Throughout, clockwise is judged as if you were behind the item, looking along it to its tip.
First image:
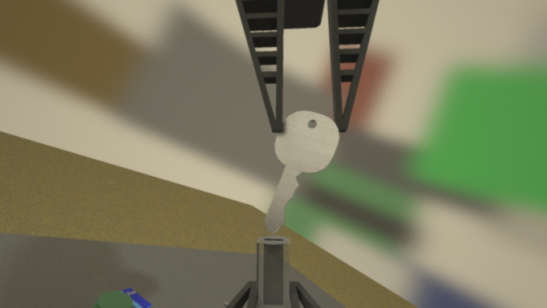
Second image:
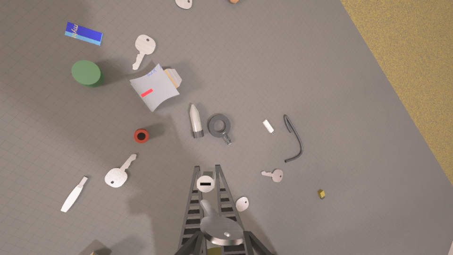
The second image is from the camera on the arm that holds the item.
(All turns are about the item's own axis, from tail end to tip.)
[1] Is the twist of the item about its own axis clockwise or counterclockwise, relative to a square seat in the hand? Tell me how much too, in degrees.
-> 13.8° clockwise

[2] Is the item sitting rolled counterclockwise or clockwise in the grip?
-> Clockwise
